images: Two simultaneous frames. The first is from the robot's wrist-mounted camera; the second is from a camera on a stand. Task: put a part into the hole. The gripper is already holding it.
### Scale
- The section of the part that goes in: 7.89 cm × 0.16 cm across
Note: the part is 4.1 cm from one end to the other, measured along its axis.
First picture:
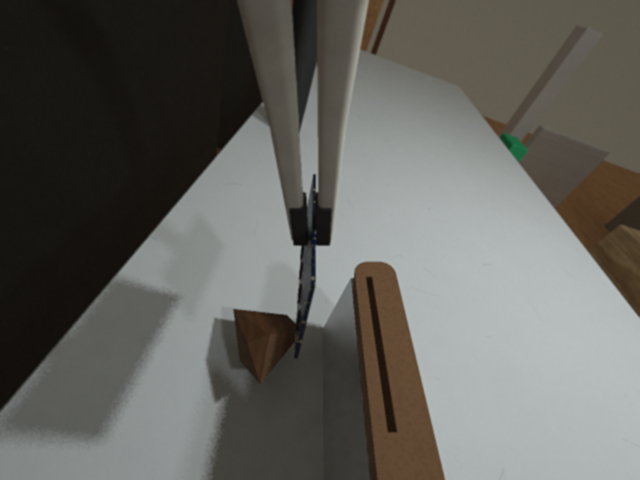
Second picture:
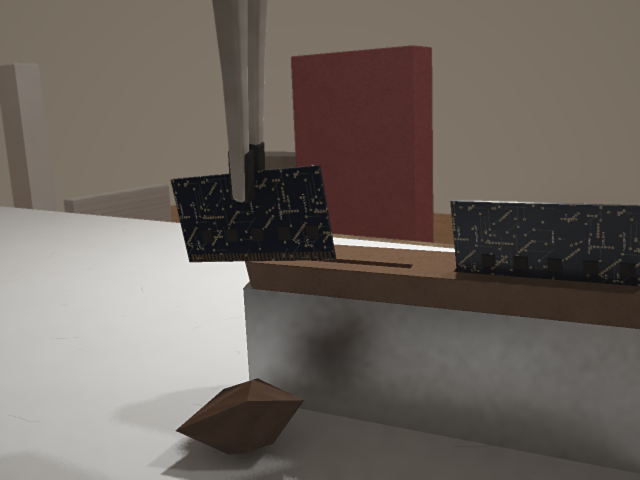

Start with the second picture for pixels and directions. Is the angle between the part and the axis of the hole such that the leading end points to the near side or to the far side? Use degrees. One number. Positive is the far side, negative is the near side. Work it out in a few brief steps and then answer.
Leading end at x=258, y=260
20 mm back along its center line: x=249, y=218
If it were straight, that would be at x=249, y=221
The difference has a component of 3.6 px to the far side
At about 0.9 px/mm, that's 3.6 / 0.9 = 4.0 mm
Its rear end leans asin(4.0 / 20) = 12° that way, so its leading end points to the near side
=> -12
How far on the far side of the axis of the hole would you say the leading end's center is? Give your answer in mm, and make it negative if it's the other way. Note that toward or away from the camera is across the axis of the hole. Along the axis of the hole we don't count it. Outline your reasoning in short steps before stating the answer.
The second picture: leading end at x=258, y=260, hole at x=334, y=260
The first picture: leading end at x=300, y=285, hole at x=378, y=339
Let g be the gap along the axis, d the offset away from the second picture's camera, and s the offset to the right in the second picture
s ≈ -35.3 mm
In the second picture it looks 6.0 mm out along the axis: 0.88 g + 0.47 d + 0.03 s = 6.0
In the first picture it looks -42.0 mm across the axis (right is positive): 0.61 d + 0.79 s = -42.0
Solving: g = 20.4 mm, d = -23.1 mm
=> -23.1
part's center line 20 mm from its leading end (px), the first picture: x=306, y=254
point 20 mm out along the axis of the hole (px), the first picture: x=384, y=315
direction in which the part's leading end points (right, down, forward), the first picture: [-0.18, 0.78, 0.59]
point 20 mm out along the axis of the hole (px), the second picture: x=327, y=224
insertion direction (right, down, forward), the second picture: [0.17, 0.88, 0.44]
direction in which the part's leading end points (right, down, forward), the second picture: [0.17, 0.95, 0.25]
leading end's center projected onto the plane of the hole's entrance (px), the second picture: x=267, y=298
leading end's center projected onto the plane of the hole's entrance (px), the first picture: x=301, y=309
